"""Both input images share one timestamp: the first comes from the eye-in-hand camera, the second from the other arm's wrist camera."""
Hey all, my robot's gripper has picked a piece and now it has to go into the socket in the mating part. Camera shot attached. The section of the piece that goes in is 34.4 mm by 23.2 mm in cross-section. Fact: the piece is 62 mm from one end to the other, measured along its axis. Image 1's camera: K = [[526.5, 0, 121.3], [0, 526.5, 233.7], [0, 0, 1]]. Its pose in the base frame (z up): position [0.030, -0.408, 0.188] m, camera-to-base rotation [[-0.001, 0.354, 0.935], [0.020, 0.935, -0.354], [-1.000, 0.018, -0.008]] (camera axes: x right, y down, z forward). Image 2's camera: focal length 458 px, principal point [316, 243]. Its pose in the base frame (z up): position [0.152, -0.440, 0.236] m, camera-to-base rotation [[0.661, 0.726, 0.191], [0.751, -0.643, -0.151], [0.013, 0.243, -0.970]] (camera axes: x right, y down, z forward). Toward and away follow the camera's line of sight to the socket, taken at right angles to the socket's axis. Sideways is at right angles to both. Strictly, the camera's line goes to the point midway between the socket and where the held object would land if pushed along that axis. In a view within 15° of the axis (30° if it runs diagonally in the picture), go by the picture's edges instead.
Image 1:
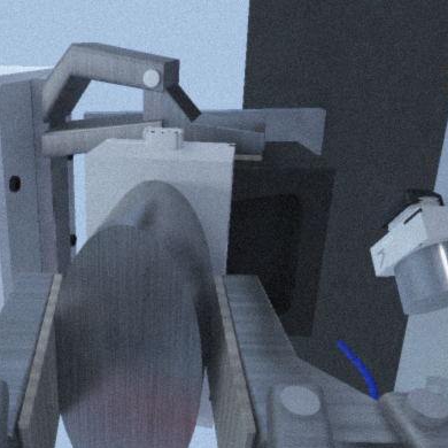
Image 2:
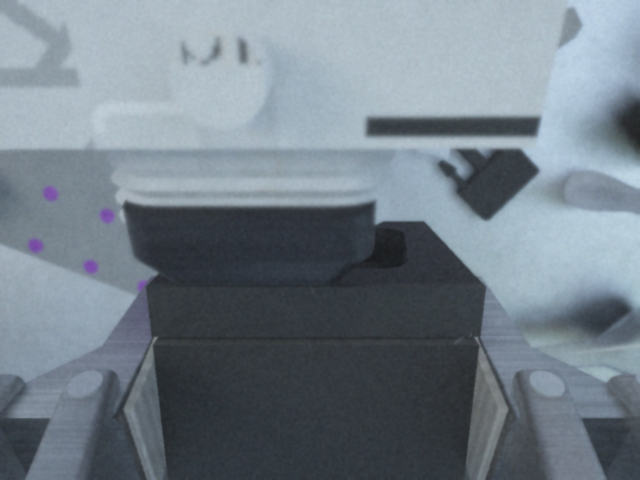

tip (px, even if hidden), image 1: [176, 237]
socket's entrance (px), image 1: [251, 257]
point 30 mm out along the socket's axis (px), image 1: [277, 309]
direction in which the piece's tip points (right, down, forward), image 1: [0.23, -0.34, 0.91]
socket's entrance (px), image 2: [316, 245]
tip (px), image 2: [262, 251]
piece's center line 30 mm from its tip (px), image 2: [246, 16]
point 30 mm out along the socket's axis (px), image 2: [316, 78]
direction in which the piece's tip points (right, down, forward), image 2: [0.00, 0.88, 0.47]
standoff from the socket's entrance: 5.7 mm
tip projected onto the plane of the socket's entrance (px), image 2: [263, 287]
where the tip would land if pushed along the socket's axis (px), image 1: [175, 230]

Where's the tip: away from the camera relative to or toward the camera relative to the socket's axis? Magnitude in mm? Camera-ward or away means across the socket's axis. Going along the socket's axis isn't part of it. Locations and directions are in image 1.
toward, 14.8 mm

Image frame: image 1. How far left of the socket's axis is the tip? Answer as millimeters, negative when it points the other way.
+17.1

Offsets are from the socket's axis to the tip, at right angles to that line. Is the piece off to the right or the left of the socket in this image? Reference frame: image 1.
The left

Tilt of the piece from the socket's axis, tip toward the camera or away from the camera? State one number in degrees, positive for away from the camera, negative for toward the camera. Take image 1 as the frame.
+4

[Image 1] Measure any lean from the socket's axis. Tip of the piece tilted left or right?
Right

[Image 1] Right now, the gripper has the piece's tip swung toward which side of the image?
Right
